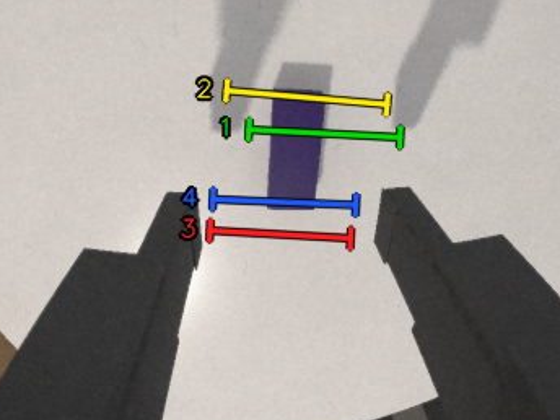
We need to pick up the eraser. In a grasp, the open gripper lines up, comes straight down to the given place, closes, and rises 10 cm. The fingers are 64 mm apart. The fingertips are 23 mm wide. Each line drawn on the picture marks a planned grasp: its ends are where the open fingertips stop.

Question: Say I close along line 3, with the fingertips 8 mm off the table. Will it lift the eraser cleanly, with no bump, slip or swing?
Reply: No.
